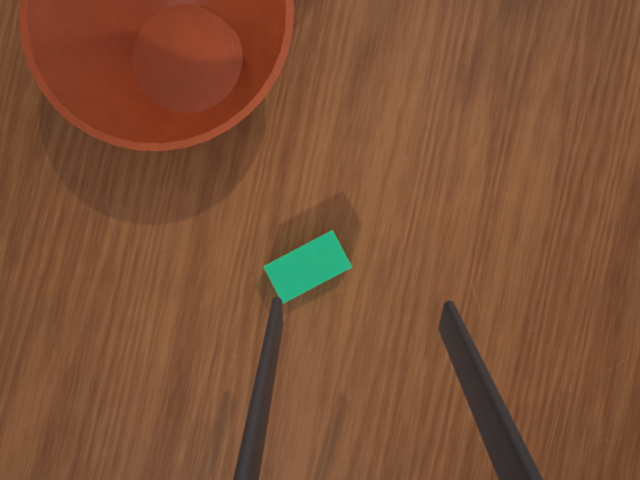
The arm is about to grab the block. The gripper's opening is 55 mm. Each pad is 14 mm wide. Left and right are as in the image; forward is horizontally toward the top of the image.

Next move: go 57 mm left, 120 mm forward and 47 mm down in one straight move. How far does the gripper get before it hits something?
About 88 mm
